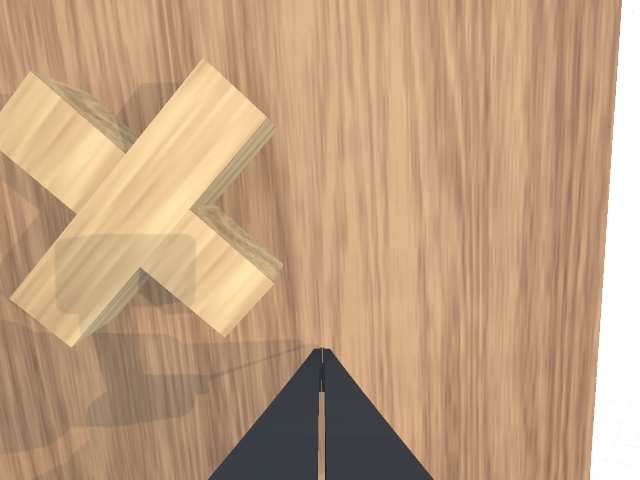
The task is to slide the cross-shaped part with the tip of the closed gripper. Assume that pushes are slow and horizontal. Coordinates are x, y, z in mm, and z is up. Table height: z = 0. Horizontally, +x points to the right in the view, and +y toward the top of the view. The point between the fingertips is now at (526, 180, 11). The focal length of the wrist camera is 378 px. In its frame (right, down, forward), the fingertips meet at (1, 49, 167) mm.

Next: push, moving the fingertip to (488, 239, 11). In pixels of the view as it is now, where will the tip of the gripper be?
(231, 220)

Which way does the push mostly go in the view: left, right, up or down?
up

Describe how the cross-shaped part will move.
It slides, and turns counterclockwise by about 15° (seen from above).
